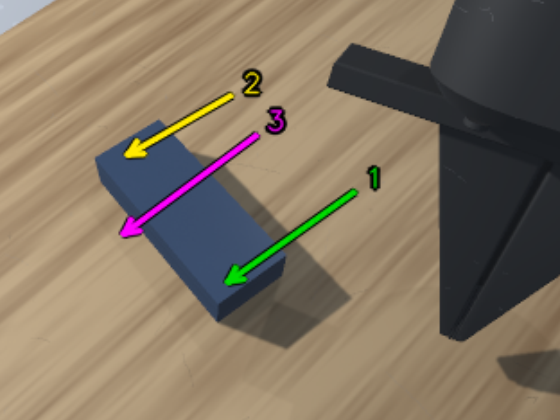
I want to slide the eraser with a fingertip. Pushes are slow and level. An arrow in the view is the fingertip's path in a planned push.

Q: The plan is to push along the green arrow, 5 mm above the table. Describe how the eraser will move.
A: It slides, and turns clockwise by about 25° (seen from above).
